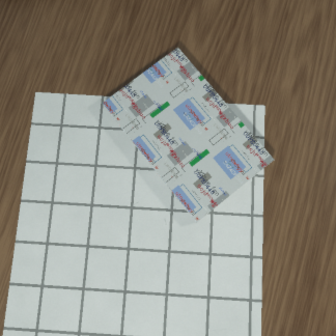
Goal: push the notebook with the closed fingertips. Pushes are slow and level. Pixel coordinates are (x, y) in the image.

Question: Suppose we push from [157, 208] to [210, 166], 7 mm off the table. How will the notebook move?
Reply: It slides, and turns counterclockwise by about 25° (seen from above).
